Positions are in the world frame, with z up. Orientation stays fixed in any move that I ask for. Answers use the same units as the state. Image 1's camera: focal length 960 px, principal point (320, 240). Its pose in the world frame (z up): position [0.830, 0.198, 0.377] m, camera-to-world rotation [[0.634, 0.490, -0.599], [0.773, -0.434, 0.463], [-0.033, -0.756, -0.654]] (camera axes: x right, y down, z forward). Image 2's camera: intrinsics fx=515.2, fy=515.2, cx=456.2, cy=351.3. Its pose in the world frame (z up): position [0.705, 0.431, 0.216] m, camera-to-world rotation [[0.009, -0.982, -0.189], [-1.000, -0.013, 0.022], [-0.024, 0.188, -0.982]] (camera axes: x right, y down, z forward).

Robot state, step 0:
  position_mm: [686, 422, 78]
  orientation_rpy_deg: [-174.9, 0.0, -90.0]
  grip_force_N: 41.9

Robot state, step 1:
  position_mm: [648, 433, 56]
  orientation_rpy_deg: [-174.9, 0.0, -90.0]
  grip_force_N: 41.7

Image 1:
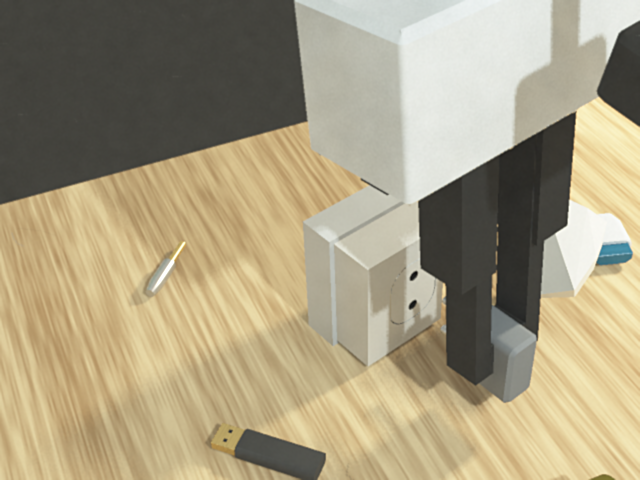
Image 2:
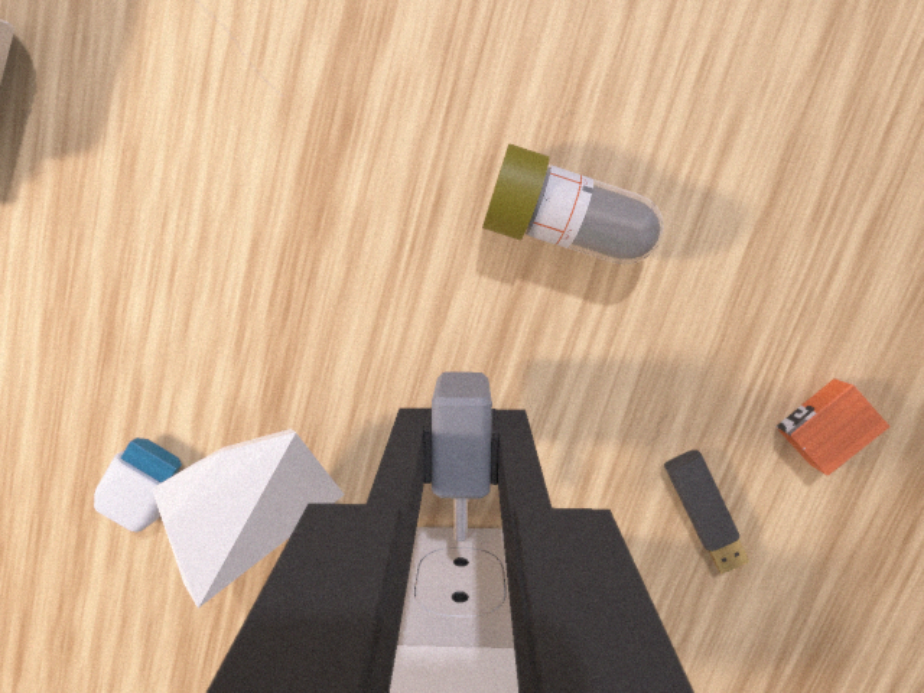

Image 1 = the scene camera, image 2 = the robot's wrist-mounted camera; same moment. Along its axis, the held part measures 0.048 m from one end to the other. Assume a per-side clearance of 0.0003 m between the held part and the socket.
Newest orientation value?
[-174.9, 0.0, -90.0]
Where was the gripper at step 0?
[686, 422, 78]
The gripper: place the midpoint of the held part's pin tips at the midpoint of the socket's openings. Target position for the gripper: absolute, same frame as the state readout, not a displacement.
[628, 433, 56]
